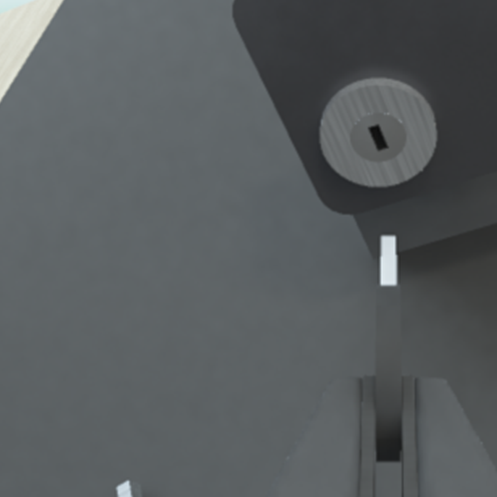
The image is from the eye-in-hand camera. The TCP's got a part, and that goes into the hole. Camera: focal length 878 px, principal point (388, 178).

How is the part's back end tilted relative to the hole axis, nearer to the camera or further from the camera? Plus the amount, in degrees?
0°
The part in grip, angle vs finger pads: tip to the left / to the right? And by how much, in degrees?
0°
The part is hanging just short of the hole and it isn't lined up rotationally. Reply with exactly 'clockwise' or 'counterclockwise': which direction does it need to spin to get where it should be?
counterclockwise
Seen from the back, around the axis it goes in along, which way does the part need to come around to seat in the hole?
Counterclockwise
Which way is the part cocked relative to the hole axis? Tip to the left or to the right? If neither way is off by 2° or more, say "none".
none
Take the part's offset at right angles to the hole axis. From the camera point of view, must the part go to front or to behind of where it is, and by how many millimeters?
To behind, 4 mm
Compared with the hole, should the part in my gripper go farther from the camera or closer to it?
It should go farther from the camera.
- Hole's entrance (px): (378, 137)
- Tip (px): (388, 241)
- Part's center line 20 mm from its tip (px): (388, 319)
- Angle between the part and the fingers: 0°
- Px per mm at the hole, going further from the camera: 4.1
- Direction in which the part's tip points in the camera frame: [0.00, -0.53, 0.85]
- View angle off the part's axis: 36°
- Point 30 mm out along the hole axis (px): (379, 218)
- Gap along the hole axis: 42 mm
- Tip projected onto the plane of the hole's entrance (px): (385, 121)
